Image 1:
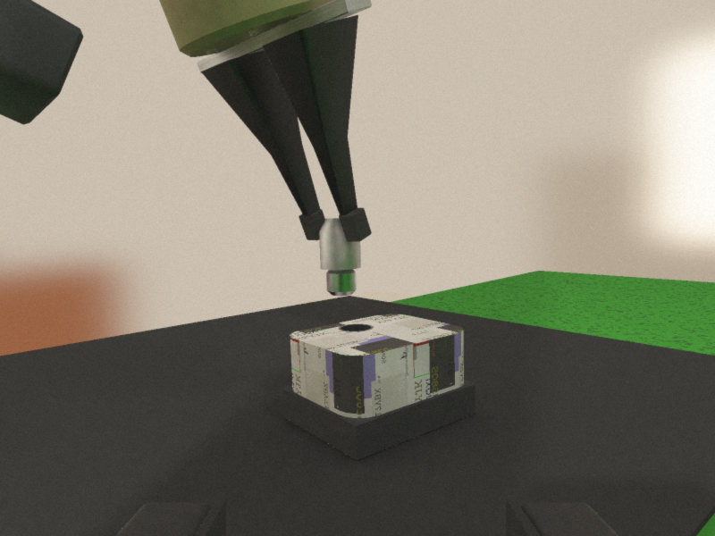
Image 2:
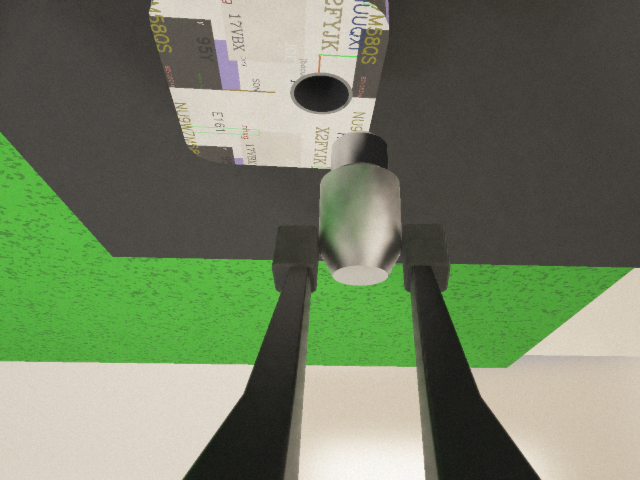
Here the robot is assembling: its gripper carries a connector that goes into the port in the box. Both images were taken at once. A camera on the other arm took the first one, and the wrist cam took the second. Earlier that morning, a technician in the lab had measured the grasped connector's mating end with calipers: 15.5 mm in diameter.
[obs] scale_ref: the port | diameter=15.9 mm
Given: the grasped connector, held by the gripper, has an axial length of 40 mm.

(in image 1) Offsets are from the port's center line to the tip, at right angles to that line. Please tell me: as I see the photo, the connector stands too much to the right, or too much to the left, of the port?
Too much to the left
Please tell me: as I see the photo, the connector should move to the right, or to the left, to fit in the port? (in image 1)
To the right
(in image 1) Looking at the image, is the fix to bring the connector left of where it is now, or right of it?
The fix is to bring it right.
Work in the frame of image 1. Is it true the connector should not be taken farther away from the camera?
Yes
